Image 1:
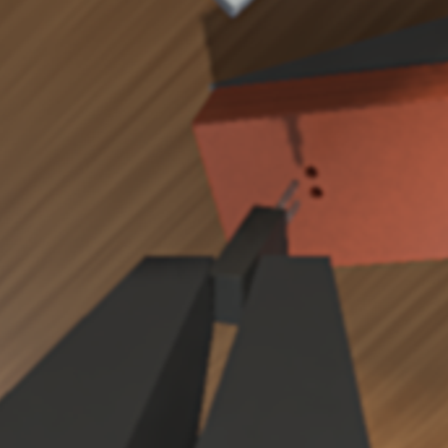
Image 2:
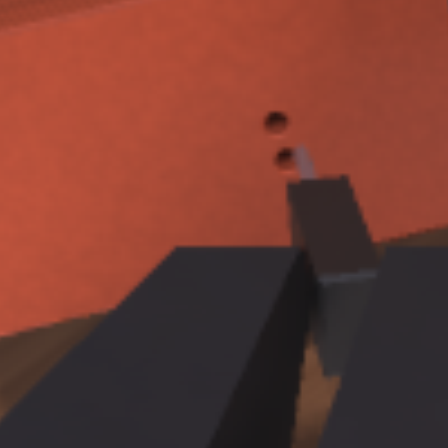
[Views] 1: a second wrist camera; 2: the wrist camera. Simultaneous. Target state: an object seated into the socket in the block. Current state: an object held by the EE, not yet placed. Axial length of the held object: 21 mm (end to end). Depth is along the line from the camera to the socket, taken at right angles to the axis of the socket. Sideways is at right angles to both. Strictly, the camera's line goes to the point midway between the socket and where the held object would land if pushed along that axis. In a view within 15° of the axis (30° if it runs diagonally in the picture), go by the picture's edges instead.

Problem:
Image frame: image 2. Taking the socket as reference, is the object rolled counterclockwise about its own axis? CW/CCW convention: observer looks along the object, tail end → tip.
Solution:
no
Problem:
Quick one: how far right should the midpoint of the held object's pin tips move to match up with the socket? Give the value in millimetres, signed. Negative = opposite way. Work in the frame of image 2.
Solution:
-1
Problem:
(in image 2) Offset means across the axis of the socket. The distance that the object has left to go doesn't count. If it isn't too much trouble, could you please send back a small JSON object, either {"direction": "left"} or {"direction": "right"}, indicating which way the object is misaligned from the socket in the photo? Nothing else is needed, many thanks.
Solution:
{"direction": "right"}
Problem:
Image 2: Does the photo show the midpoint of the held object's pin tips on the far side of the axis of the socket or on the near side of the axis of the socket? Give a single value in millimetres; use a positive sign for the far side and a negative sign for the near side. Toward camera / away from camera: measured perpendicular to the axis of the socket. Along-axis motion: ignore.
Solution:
1
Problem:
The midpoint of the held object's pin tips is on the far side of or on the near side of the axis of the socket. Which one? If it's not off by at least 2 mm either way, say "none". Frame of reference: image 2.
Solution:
none
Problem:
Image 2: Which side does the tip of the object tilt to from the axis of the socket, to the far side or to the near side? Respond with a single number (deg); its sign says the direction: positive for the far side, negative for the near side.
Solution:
1
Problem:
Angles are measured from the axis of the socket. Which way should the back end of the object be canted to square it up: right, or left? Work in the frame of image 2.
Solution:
It should be canted left.
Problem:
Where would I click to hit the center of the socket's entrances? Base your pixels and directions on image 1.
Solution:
[313, 182]
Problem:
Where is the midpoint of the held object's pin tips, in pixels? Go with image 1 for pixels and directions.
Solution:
[296, 193]
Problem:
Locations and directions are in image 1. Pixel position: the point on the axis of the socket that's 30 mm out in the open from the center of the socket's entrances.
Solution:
[241, 342]
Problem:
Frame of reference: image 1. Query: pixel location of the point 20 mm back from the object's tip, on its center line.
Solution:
[229, 297]
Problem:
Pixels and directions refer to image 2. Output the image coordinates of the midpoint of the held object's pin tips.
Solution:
[302, 172]
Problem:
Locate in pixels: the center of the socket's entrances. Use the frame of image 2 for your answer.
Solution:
[282, 143]
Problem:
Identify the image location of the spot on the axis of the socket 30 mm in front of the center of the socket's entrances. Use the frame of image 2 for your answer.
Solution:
[300, 384]
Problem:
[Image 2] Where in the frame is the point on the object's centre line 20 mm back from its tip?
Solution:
[352, 320]
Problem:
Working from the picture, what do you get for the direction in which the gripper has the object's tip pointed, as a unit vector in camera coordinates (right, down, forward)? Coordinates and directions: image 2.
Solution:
[-0.26, -0.45, 0.85]
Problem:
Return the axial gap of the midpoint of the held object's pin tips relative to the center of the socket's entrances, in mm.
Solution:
3 mm
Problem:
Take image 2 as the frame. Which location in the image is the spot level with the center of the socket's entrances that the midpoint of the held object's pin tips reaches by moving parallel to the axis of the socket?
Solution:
[300, 149]
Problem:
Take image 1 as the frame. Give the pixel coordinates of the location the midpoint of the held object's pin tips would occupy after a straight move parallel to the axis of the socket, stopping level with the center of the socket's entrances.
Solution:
[303, 177]
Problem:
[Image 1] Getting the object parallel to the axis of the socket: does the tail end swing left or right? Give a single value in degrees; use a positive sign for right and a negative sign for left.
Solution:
5
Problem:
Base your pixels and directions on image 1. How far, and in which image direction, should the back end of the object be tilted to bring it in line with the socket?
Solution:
5° to the right
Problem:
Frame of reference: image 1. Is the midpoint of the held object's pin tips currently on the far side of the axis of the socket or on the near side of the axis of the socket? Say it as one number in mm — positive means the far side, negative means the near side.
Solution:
0
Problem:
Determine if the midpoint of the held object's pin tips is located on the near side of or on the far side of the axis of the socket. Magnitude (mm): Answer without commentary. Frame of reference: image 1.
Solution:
0 mm
